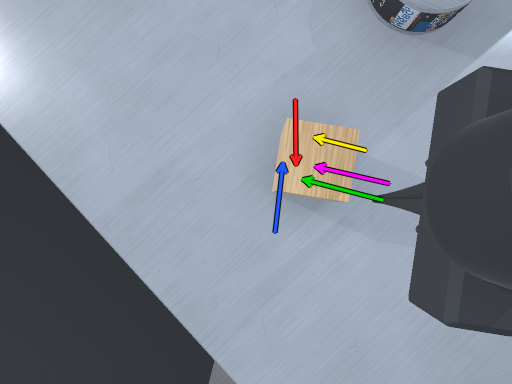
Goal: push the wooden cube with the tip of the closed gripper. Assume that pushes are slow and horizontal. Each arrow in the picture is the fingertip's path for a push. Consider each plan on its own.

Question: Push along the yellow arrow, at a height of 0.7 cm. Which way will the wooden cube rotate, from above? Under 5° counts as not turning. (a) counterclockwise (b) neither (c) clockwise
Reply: a

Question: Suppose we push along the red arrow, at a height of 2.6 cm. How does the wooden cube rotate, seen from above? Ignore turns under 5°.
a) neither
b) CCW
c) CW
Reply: b
